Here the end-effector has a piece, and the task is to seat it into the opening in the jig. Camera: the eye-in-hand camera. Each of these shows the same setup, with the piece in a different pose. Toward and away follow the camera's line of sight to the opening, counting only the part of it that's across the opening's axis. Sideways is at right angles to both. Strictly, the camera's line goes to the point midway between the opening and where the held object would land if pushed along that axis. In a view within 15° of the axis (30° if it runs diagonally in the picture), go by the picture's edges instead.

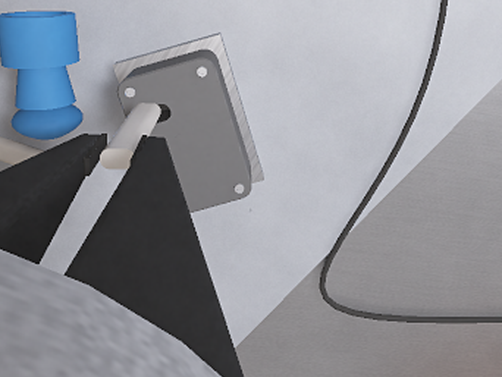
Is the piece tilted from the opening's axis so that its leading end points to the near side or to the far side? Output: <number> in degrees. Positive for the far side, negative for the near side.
+0.1
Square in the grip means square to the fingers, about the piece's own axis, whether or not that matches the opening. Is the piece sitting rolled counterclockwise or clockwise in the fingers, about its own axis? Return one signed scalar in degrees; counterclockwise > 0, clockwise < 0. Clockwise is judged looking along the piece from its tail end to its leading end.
+2.9
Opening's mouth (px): [156, 114]

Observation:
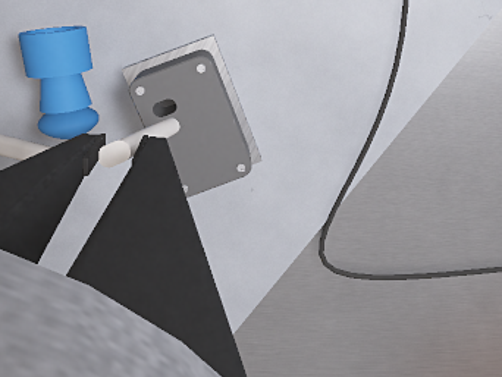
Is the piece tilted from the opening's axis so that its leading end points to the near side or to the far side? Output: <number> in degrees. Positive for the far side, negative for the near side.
+3.7
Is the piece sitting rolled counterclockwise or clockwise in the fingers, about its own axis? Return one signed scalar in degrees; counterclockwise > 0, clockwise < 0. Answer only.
+27.7
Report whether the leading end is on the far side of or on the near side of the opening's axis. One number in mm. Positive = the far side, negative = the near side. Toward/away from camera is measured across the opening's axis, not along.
-1.9
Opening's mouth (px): [164, 108]

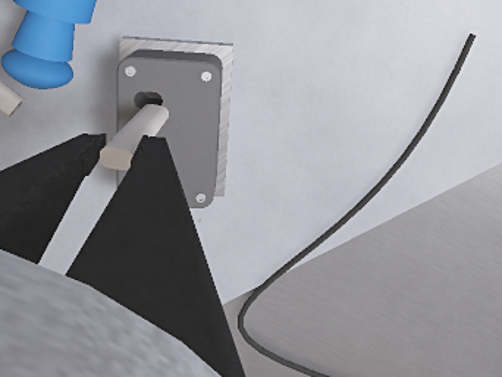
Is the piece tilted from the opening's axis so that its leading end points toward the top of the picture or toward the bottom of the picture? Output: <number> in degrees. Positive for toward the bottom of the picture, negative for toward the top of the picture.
+0.1
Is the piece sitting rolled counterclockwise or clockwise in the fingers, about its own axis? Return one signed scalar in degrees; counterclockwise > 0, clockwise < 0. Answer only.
-6.3
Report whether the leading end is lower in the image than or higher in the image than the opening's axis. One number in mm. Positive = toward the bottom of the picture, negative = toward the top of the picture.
+5.0
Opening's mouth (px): [148, 100]

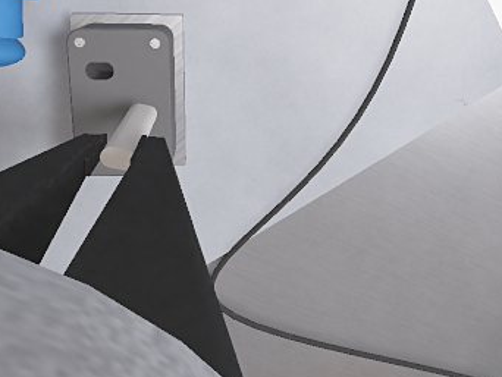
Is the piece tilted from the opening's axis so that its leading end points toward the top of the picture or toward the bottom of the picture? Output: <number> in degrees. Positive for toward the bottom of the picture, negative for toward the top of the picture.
0.0
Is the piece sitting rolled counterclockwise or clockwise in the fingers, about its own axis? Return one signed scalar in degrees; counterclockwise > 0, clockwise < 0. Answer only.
-9.6
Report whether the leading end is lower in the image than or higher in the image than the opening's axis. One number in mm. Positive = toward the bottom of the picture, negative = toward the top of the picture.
+15.5
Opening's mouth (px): [99, 70]

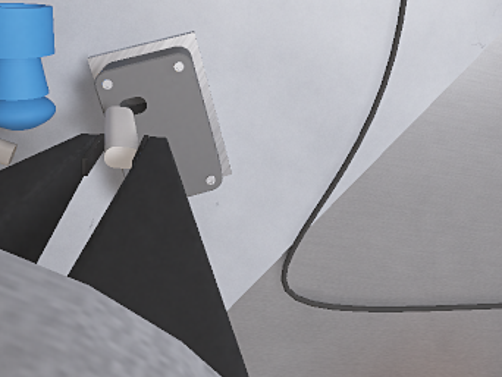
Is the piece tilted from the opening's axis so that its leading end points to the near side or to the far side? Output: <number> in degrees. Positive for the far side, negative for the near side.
+4.0
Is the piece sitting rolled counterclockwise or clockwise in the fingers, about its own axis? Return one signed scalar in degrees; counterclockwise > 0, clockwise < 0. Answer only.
-7.2
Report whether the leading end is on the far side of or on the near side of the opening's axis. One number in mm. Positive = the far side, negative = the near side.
+2.9
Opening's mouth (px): [133, 106]

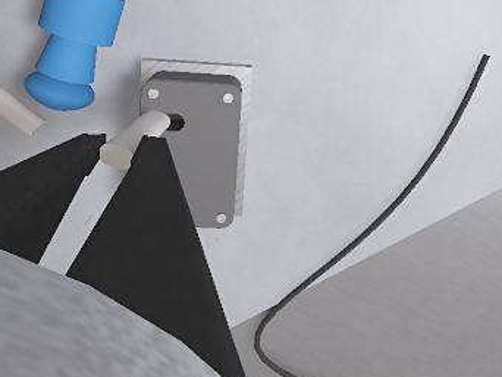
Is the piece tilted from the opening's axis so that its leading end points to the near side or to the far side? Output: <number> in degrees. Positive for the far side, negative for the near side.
0.0
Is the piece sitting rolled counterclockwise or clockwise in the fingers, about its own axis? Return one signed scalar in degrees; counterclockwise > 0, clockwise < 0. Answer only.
-14.6
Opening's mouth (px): [170, 122]

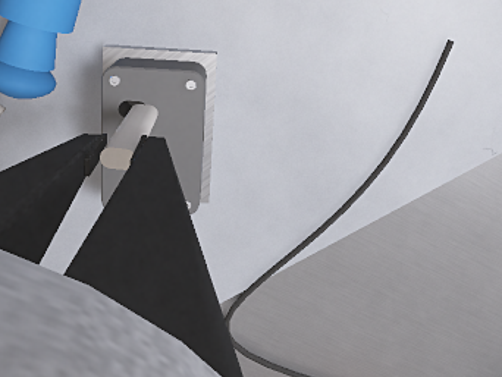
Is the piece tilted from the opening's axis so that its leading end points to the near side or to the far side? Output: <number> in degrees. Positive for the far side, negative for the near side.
0.0
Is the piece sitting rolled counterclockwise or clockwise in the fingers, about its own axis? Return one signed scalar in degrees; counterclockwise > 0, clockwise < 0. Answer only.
-3.8
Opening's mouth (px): [132, 109]

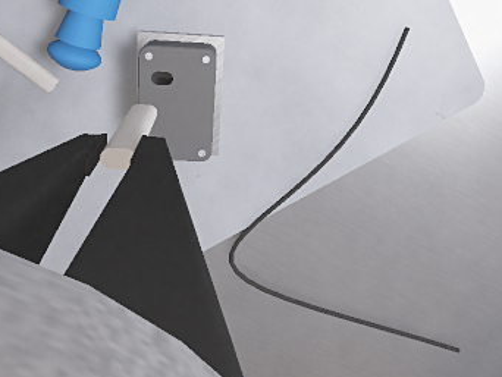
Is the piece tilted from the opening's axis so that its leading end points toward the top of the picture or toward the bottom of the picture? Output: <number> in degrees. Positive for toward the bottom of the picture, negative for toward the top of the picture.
0.0
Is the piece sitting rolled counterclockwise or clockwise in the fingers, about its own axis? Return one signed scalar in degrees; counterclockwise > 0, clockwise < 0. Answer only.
0.0
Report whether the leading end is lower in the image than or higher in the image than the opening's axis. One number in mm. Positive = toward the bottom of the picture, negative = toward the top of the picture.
0.0
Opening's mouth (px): [162, 78]
